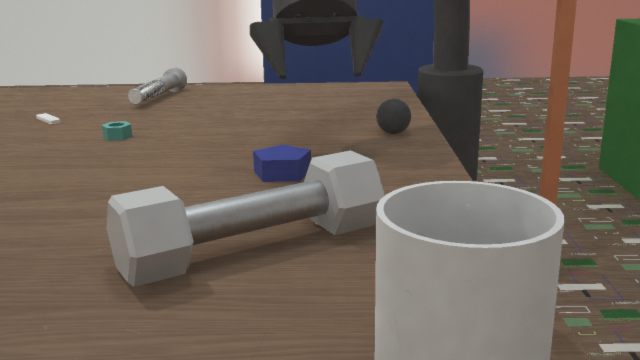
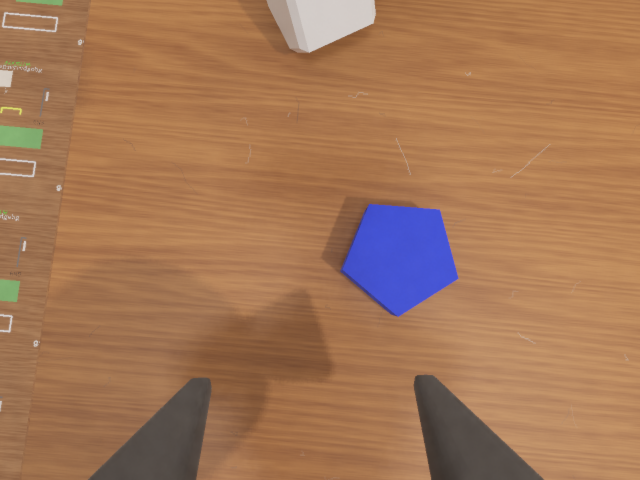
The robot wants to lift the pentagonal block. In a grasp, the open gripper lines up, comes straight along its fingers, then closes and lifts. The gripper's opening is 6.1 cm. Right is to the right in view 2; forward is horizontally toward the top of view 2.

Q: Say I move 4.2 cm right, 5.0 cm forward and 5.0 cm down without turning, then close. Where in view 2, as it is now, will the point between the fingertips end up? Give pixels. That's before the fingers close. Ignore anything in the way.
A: [413, 235]

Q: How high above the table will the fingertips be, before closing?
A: 2.6 cm

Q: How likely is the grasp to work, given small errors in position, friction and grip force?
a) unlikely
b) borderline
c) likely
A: a
